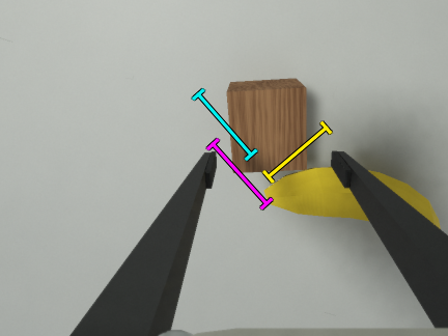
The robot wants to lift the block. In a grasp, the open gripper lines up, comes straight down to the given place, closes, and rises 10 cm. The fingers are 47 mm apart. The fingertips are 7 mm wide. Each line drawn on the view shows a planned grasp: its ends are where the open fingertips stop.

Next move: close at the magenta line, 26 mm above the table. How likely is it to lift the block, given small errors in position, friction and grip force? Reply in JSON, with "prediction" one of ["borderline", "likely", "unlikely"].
{"prediction": "unlikely"}
